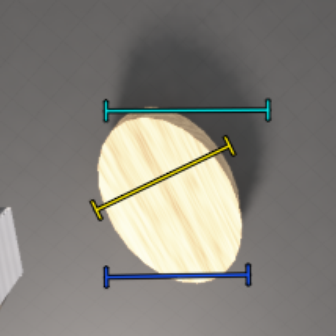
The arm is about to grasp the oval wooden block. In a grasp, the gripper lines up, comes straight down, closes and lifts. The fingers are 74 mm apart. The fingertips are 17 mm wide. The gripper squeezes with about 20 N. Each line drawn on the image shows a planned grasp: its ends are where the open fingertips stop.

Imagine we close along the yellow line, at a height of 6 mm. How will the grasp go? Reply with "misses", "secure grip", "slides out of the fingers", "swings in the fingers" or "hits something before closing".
secure grip
